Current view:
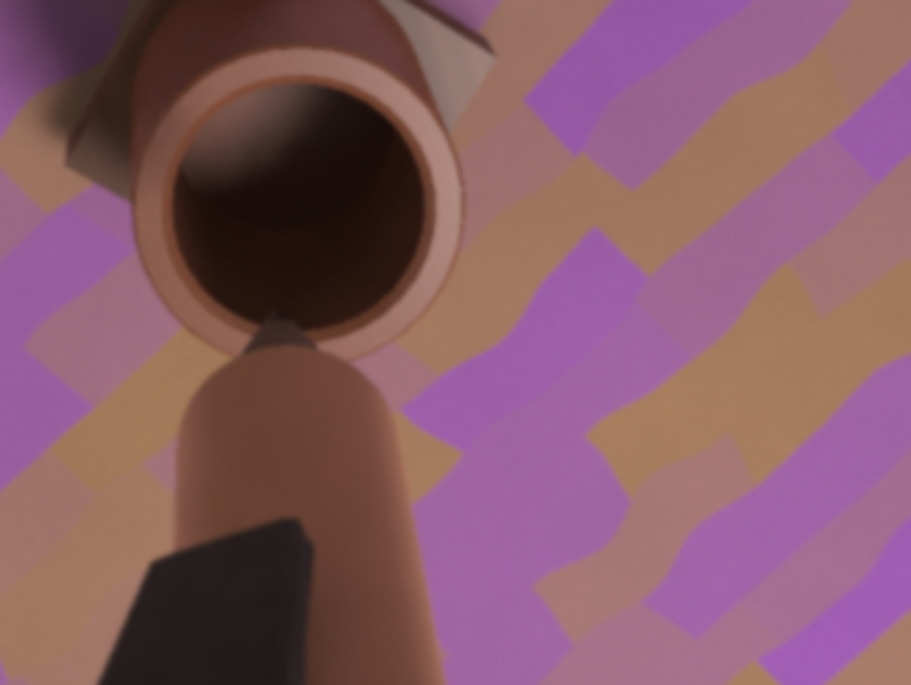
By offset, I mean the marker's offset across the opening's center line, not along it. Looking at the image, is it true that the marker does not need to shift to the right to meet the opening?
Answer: No
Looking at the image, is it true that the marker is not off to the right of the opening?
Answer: Yes
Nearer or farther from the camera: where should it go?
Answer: nearer
